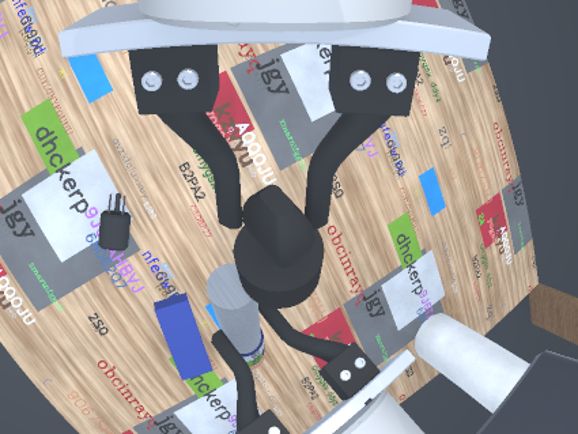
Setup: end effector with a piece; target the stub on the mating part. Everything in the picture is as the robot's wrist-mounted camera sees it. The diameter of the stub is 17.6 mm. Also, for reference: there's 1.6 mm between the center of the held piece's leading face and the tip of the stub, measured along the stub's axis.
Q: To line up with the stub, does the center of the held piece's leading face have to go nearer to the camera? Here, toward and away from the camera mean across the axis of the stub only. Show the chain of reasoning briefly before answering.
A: Leading end at [279, 270], stub at [231, 285]
Gap along the axis ≈ 1.6 mm
Pushed straight on, it lands at [279, 272]
Its miss has a component of 9.6 px further from the camera
Scale that way ≈ 2.58 px/mm
Offset = 9.6 / 2.58 = 3.7 mm
Answer: Yes
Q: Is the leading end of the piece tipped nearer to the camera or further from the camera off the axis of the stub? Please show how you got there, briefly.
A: If it were straight, the piece would be seen about 26° from end-on
It's seen about 24° from end-on
Its tail end leans 26 - 24 = 2° nearer to the camera, so its leading end points further from the camera
Answer: Further
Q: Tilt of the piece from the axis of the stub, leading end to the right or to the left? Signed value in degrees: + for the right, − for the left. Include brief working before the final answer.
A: Leading end at [279, 270]
30 mm back along its center line: [277, 227]
If it were straight, that would be at [281, 224]
The difference has a component of 4.1 px to the left
At about 3.51 px/mm, that's 4.1 / 3.51 = 1.2 mm
Its tail end leans asin(1.2 / 30) = 2° that way, so its leading end points to the right
Answer: 2
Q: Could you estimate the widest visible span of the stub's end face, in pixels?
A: 50
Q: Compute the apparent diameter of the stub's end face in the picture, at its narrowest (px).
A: 45
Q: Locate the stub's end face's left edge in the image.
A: [206, 287]
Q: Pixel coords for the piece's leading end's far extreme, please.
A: [275, 234]
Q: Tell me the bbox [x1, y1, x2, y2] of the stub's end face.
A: [206, 263, 256, 309]
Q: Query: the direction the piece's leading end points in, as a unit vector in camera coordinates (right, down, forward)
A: [0.03, 0.51, 0.86]
